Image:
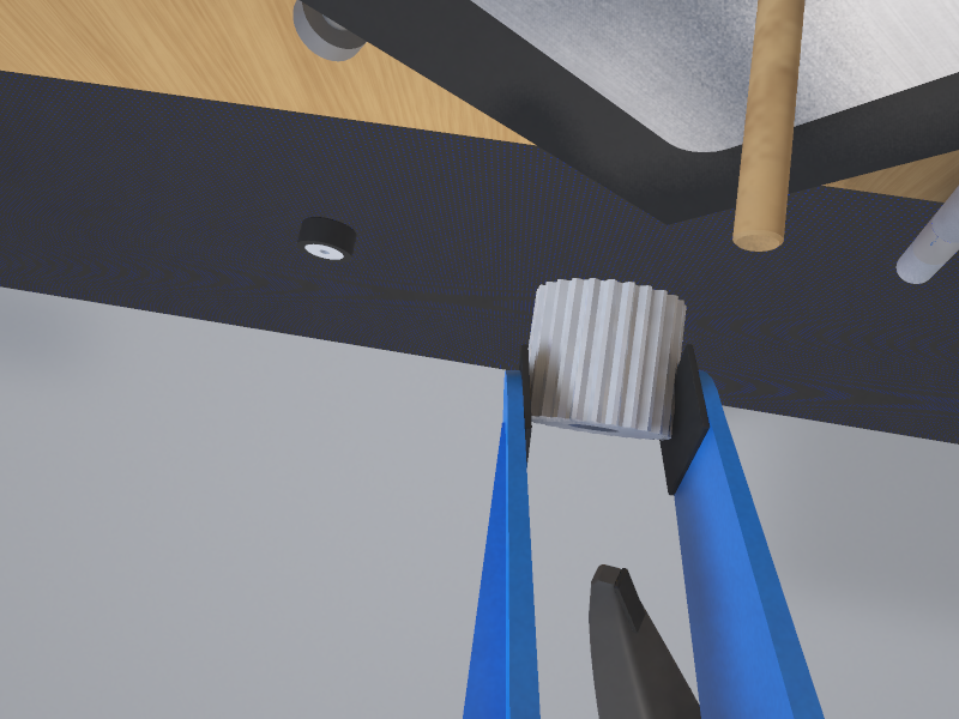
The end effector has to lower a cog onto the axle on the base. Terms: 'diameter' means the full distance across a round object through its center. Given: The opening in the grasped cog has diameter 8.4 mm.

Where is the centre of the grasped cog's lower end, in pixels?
(610, 299)

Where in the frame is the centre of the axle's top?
(757, 243)

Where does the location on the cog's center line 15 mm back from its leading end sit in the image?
(598, 387)

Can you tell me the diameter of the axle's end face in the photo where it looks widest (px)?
43 px

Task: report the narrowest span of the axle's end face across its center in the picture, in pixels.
17 px

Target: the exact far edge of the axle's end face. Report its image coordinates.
(754, 251)

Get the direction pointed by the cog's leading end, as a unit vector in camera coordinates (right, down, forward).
[0.15, -0.98, 0.15]

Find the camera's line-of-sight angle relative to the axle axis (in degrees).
66°

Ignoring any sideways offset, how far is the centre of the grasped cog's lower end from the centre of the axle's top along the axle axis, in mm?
2.9 mm

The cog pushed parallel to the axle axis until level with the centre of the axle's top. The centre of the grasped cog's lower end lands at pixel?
(612, 283)

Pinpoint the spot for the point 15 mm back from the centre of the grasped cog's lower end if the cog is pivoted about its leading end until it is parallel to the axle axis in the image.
(597, 386)

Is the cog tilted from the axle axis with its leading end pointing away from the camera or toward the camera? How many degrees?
toward, 4°

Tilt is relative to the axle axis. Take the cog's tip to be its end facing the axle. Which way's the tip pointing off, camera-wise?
Toward the camera.

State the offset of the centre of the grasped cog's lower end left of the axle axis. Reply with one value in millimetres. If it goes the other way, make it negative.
20.3

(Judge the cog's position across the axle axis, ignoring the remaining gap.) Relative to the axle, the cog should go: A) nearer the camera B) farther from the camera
A
